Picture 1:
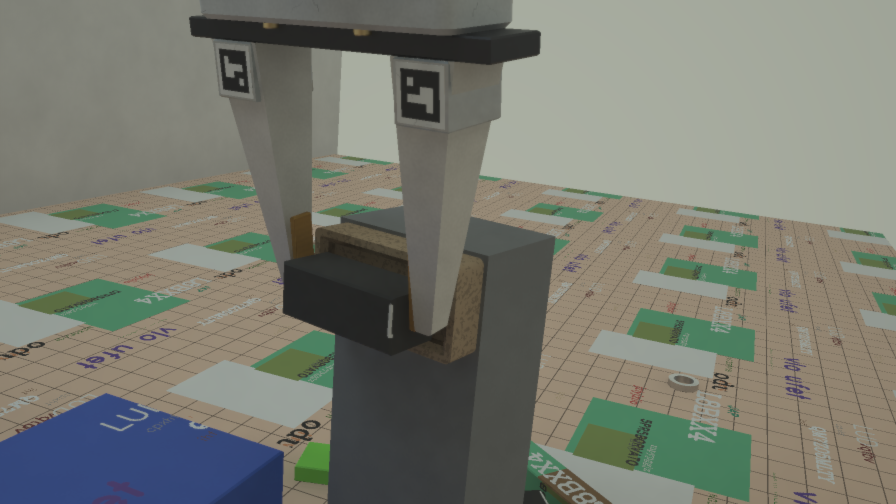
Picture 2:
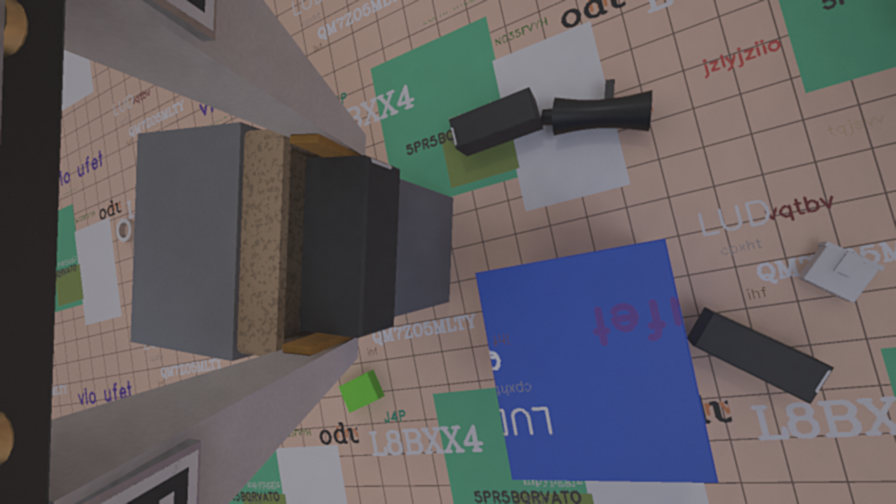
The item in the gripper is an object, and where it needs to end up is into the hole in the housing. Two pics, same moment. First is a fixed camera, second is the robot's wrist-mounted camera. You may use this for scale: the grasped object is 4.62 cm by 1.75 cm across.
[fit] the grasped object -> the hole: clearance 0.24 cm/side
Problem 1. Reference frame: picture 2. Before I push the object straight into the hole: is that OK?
Yes. It's lined up and straight, so guide it straight in.
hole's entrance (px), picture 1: [379, 292]
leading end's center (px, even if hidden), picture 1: [378, 293]
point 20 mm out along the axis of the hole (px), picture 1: [334, 306]
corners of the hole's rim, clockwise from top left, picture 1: [324, 242], [445, 278], [439, 348], [321, 305]
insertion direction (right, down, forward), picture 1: [0.60, -0.16, 0.79]
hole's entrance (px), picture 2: [321, 244]
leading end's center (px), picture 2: [322, 245]
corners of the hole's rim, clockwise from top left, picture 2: [296, 146], [347, 164], [341, 327], [289, 340]
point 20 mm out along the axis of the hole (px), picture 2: [380, 247]
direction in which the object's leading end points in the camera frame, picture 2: [-0.92, -0.04, 0.38]
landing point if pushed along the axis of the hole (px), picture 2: [321, 244]
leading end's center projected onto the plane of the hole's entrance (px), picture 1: [379, 293]
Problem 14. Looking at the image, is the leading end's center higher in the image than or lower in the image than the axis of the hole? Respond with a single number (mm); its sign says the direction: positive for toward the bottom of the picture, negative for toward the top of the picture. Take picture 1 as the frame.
0
